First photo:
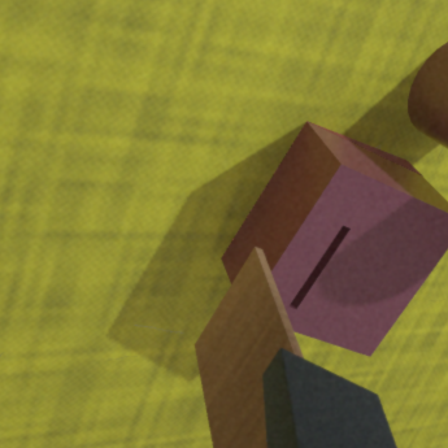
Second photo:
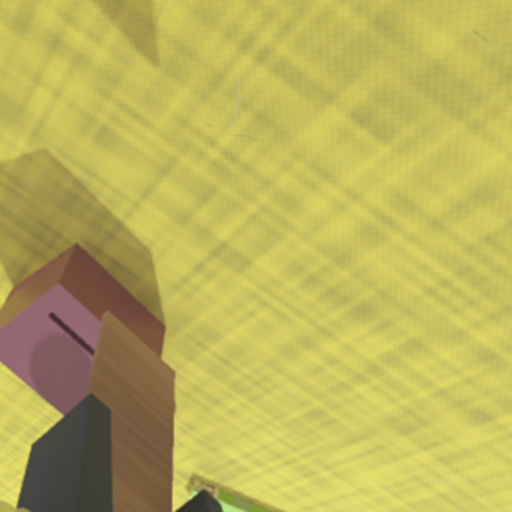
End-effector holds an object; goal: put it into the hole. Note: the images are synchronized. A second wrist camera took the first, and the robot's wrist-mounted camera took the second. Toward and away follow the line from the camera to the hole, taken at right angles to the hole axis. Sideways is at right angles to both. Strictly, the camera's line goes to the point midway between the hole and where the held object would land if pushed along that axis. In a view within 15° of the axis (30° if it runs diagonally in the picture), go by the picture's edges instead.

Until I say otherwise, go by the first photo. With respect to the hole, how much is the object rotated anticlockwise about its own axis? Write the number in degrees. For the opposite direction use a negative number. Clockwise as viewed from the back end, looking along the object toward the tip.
1
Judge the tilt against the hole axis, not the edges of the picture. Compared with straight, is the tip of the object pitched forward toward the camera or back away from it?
The tip is pitched back away from the camera.
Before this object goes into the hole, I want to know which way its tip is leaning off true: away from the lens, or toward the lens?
Away from the lens
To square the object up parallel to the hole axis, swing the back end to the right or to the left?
Right
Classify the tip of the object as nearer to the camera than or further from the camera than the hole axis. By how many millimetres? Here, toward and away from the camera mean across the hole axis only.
31 mm nearer
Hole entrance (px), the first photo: [319, 268]
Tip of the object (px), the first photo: [227, 297]
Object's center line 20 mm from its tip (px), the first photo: [242, 353]
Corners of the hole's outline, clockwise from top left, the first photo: [342, 225], [350, 228], [296, 309], [288, 306]
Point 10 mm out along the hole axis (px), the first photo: [331, 288]
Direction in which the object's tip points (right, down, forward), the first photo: [-0.16, -0.38, 0.91]
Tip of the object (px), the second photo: [139, 342]
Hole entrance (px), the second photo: [78, 339]
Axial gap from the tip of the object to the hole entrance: 31 mm
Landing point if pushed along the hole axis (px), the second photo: [152, 284]
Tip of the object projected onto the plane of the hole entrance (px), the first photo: [200, 226]
